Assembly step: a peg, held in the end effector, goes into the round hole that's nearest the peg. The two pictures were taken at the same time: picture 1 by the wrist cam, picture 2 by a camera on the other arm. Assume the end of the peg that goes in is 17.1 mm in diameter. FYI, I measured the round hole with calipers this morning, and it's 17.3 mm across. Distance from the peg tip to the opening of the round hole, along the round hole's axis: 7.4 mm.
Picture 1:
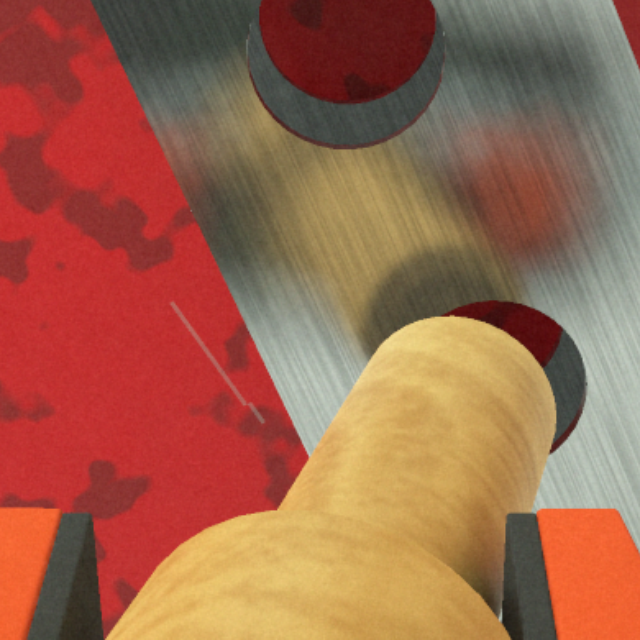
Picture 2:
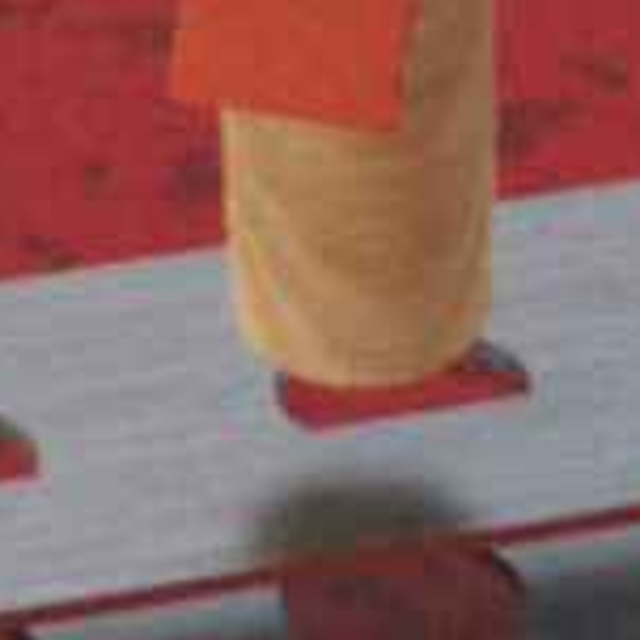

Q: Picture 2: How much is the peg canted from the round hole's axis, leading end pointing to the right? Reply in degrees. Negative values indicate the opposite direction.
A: 1
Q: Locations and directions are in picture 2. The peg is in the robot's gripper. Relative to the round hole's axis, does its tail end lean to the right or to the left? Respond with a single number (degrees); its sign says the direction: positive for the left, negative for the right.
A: 1
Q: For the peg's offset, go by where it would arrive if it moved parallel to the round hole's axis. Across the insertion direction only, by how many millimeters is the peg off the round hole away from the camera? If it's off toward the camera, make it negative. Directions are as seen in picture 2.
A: -3.2 mm
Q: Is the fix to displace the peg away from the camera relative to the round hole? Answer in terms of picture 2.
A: Yes
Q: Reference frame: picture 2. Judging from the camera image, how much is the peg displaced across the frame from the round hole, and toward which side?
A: 2.6 mm toward the left
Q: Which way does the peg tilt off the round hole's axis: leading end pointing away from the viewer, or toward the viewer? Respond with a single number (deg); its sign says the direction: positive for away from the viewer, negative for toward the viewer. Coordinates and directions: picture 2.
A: 14
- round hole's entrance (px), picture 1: (492, 388)
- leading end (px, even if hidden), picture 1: (461, 399)
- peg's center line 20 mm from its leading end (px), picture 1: (411, 510)
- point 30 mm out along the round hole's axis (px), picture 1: (526, 558)
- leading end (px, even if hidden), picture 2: (362, 316)
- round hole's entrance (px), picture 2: (401, 387)
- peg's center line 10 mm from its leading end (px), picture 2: (358, 205)
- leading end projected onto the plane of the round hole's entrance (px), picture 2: (363, 411)
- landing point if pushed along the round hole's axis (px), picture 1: (456, 365)
